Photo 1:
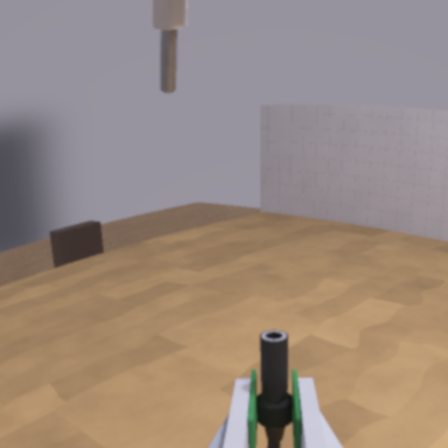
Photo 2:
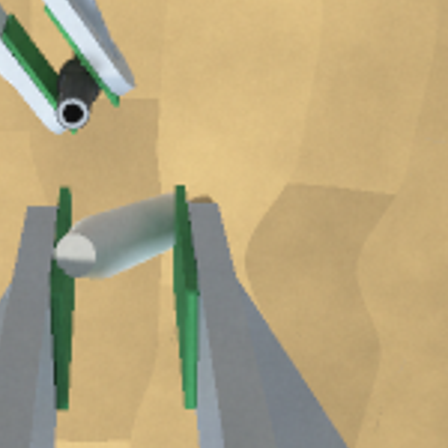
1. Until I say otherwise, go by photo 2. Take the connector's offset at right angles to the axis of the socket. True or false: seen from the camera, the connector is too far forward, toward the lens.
True
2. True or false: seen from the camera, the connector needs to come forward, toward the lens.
False
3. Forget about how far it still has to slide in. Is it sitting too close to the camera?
Yes
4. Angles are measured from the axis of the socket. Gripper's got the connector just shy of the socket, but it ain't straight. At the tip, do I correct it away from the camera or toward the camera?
Toward
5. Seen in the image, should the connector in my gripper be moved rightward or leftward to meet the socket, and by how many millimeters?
Leftward, 26.1 mm
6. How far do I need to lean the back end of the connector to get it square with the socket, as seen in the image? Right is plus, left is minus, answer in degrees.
19.9°
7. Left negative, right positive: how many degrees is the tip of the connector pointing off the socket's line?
19.9°
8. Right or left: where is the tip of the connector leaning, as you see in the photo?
right
